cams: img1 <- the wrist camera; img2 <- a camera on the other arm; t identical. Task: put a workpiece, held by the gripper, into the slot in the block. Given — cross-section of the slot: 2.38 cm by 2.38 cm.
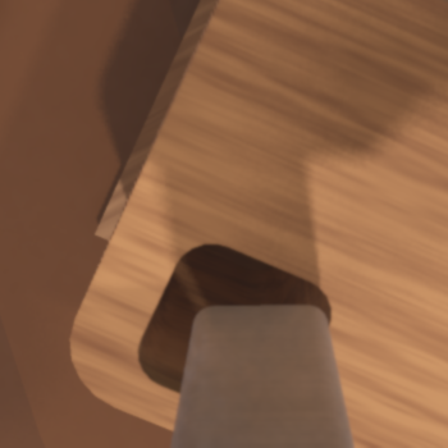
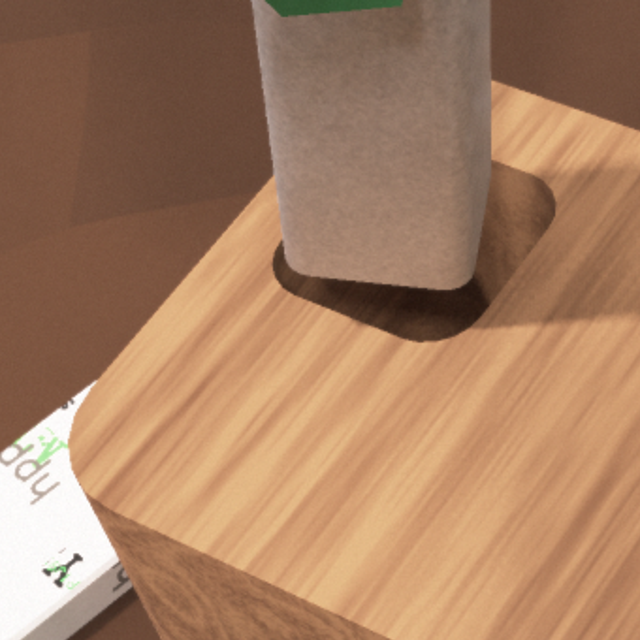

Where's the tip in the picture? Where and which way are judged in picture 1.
[260, 372]
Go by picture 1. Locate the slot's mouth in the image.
[234, 334]
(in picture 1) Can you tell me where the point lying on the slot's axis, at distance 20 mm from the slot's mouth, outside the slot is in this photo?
[226, 446]
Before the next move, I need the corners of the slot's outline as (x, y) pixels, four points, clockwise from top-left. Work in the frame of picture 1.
[191, 231], [345, 296], [275, 432], [125, 371]
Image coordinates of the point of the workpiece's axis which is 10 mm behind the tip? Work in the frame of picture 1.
[261, 419]
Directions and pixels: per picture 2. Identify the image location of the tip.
[390, 211]
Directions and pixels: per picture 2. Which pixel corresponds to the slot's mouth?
[414, 233]
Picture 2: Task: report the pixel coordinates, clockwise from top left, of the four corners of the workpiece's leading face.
[313, 133], [495, 152], [470, 294], [280, 274]
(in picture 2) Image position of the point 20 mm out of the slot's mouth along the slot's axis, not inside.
[374, 86]
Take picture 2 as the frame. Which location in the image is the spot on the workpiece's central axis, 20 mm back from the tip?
[380, 60]
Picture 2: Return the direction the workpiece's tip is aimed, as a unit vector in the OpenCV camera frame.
[-0.05, 0.54, 0.84]
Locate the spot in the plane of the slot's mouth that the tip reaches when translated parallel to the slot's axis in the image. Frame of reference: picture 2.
[404, 262]
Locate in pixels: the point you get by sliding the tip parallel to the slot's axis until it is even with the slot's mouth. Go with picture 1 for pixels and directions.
[261, 337]
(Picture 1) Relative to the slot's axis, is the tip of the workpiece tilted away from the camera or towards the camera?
Away
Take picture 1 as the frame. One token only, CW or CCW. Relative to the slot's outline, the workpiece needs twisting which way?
CW
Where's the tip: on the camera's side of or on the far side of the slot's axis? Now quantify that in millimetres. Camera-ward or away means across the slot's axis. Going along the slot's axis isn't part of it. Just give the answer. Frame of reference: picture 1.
Far side, 0.3 mm
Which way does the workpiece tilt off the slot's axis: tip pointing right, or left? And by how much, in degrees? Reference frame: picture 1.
0 deg
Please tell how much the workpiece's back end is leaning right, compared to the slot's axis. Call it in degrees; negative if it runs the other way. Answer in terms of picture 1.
0
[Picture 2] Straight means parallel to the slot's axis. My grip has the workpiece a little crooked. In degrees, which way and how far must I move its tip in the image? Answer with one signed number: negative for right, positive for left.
-8°
